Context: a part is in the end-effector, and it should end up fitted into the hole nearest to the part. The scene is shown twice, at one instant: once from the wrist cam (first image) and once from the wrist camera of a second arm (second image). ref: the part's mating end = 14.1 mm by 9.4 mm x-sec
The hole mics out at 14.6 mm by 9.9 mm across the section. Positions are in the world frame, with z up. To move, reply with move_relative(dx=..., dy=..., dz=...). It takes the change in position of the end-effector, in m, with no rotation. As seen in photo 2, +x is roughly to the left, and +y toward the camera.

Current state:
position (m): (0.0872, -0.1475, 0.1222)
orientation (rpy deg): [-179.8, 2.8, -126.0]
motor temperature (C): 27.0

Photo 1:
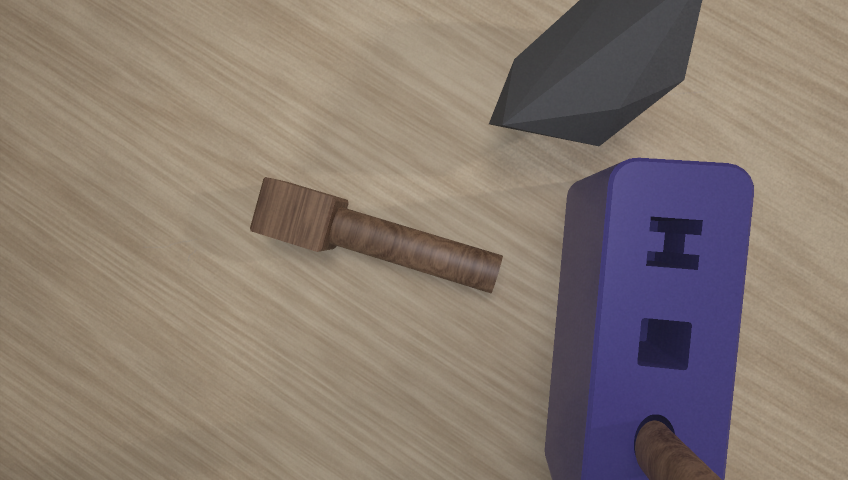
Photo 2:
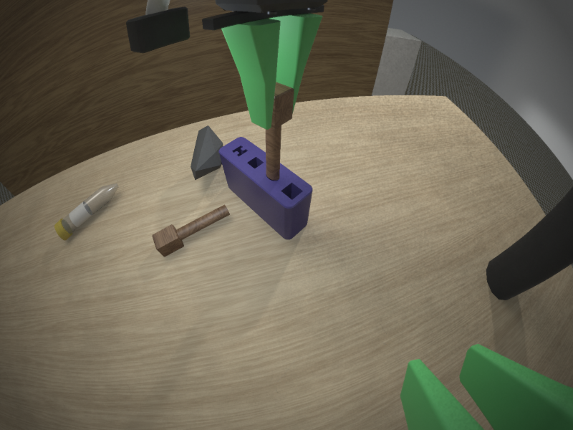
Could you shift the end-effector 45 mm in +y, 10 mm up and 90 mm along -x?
move_relative(dx=-0.0900, dy=0.0450, dz=0.0100)
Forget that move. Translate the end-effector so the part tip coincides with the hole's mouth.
move_relative(dx=0.0003, dy=-0.0009, dz=-0.0015)
